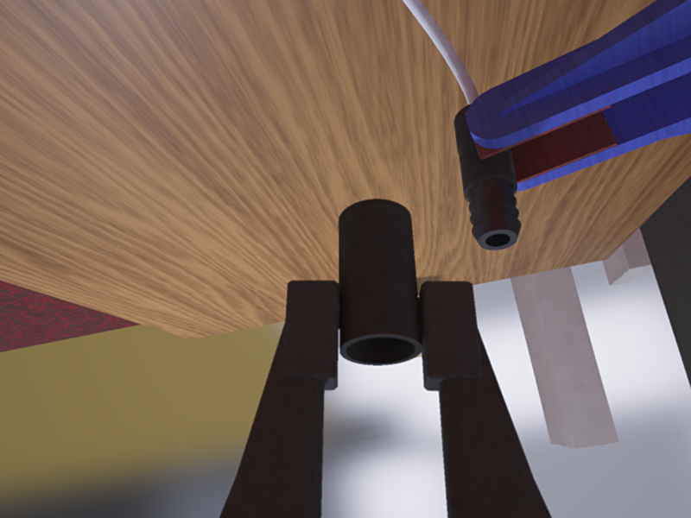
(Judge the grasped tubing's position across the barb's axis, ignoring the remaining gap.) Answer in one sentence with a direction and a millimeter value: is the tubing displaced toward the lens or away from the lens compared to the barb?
It is displaced 28.5 mm toward the lens.
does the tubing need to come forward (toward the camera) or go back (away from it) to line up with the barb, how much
back, 28.5 mm
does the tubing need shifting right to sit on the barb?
yes
